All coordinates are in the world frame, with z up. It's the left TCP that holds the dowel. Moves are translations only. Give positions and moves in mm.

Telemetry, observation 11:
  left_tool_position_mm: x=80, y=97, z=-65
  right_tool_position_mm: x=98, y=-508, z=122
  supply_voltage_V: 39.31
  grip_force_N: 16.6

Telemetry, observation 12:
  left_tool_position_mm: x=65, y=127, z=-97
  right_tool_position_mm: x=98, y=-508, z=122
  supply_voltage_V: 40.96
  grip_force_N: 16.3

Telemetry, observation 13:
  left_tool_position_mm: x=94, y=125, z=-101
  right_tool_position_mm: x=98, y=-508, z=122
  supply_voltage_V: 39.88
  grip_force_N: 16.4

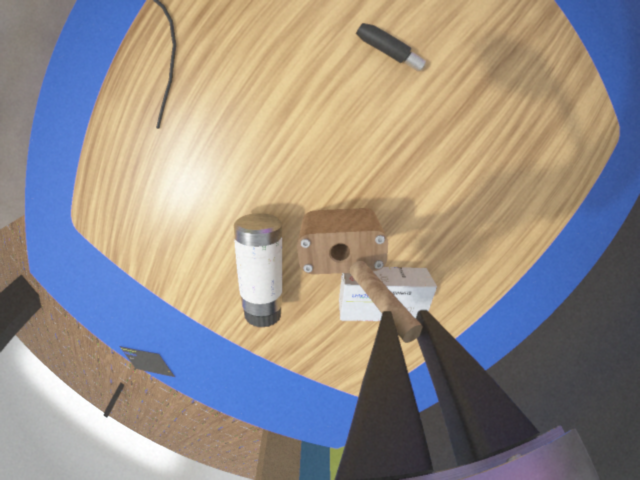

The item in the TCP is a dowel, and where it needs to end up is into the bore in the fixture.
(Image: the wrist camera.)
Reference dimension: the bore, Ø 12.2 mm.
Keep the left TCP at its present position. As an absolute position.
x=94, y=125, z=-101
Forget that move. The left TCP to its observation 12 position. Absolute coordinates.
x=65, y=127, z=-97
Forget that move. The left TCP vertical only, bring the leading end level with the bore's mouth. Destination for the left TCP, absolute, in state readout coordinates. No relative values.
x=94, y=125, z=-104
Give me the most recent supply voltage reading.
39.88 V
